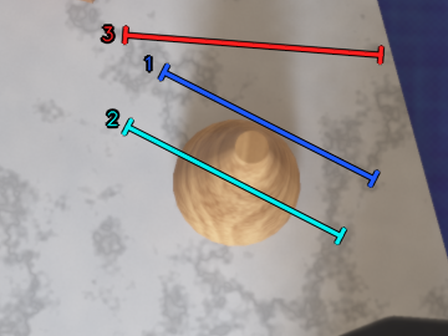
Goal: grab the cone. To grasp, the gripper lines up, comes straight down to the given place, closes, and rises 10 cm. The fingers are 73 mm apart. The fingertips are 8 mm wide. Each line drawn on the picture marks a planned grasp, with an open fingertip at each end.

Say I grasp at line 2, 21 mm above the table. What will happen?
It's held firmly, and lifts cleanly.
